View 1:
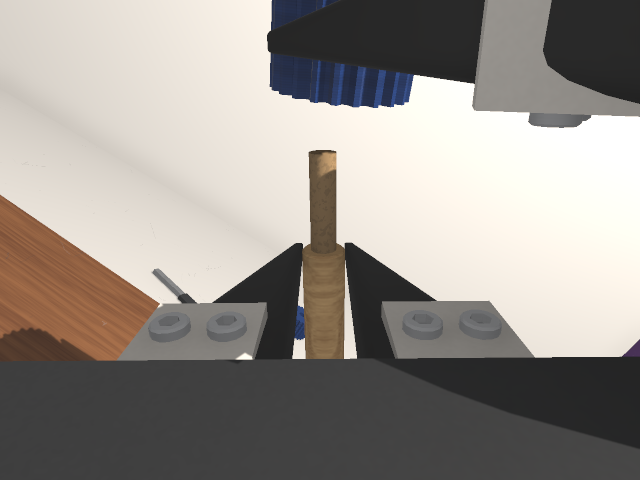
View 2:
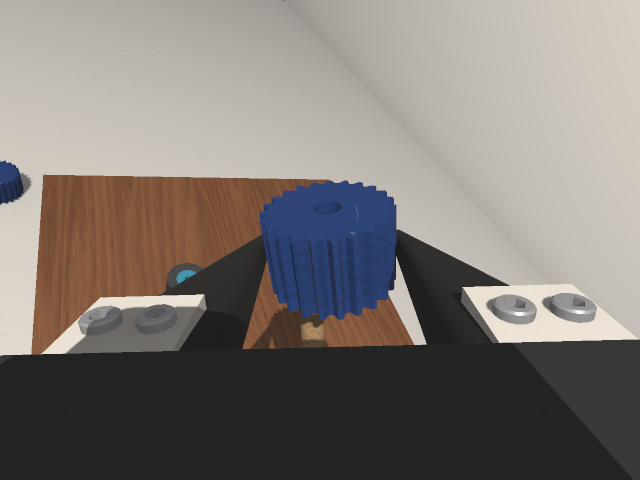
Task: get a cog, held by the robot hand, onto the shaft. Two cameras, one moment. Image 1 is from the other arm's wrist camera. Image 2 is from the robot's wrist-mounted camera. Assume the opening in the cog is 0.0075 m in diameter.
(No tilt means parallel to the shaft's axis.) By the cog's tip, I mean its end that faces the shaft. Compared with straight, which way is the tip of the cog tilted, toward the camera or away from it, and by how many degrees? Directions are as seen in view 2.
Away from the camera, 9°
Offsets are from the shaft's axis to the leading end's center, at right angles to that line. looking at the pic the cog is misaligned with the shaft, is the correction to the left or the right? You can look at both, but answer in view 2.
to the left
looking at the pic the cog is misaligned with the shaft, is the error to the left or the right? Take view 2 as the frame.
to the right
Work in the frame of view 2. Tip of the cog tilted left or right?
Right
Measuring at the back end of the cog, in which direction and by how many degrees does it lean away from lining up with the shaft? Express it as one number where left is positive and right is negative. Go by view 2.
+3°
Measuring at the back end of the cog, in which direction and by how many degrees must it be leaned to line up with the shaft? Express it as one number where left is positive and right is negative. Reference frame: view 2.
-3°
